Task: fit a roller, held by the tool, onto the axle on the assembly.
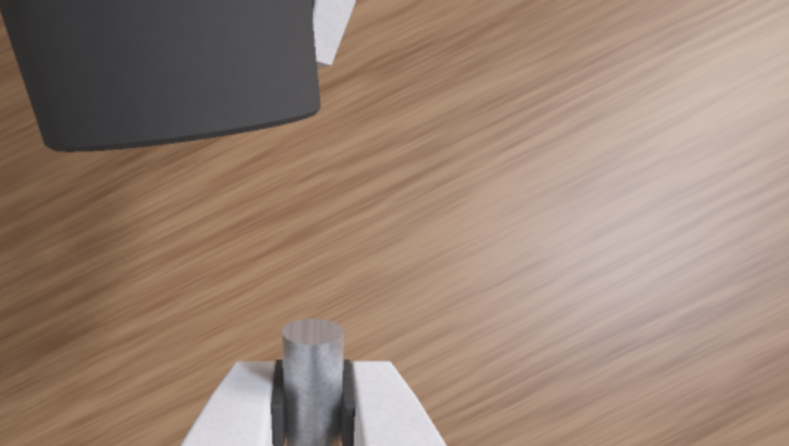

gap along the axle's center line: 26.6 mm
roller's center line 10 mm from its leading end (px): (174, 59)
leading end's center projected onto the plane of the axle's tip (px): (203, 280)
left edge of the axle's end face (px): (282, 332)
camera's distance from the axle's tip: 8.1 cm
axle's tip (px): (312, 331)

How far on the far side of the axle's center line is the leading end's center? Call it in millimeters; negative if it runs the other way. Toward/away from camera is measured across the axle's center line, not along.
25.0

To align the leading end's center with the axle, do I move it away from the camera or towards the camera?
towards
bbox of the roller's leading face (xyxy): [46, 109, 320, 153]
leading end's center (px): (188, 128)
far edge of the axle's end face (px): (309, 318)

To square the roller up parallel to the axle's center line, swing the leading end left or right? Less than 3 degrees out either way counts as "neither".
left
